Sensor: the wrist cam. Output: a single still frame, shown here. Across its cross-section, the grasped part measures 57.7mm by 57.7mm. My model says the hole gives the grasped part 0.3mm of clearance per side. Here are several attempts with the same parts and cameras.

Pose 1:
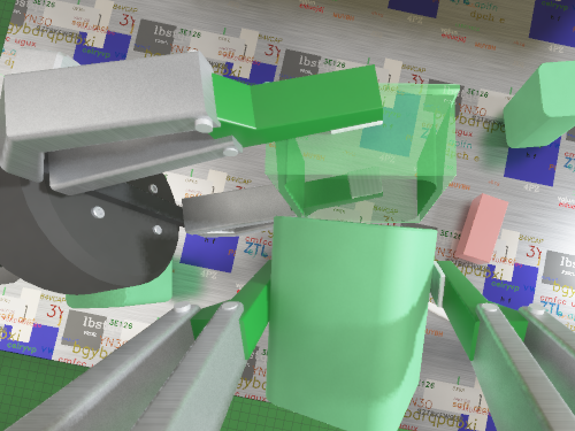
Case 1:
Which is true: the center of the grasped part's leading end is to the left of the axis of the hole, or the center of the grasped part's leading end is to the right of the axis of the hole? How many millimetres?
1 mm right
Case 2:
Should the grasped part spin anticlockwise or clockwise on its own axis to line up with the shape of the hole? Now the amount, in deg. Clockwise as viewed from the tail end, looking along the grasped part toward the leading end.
22° clockwise
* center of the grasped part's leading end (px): (362, 223)
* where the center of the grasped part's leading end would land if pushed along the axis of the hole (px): (362, 200)

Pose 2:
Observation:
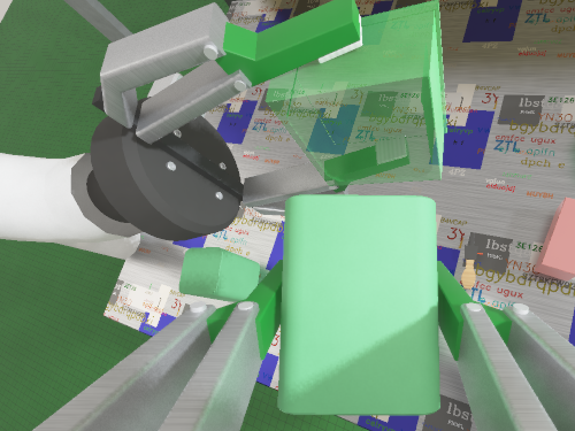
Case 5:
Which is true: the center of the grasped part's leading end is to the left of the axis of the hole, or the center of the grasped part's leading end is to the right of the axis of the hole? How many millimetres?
2 mm right
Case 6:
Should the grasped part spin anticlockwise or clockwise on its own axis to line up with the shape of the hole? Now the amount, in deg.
18° anticlockwise
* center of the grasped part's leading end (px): (360, 216)
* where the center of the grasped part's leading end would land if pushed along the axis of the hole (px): (369, 150)

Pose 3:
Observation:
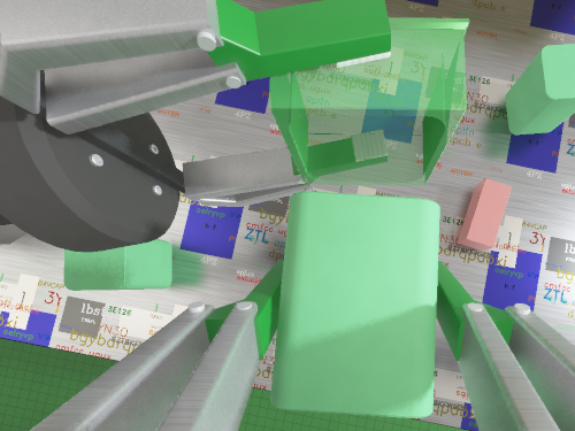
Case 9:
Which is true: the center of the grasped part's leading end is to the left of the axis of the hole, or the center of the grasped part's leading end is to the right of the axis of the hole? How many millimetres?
1 mm left
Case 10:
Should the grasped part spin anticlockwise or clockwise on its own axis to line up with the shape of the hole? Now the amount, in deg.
0°
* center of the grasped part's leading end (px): (364, 217)
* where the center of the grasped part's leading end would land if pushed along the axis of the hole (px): (364, 163)

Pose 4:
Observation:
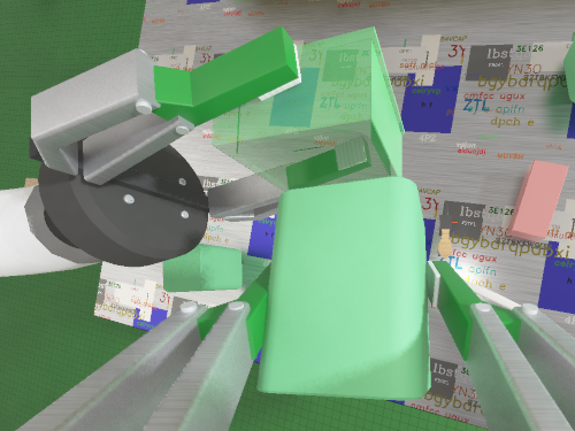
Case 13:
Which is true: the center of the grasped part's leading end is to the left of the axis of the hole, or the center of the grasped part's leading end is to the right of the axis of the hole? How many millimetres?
18 mm right
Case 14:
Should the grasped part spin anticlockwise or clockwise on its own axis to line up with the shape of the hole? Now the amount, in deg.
1° anticlockwise
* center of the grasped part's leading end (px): (358, 215)
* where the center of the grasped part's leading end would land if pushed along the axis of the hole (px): (358, 170)
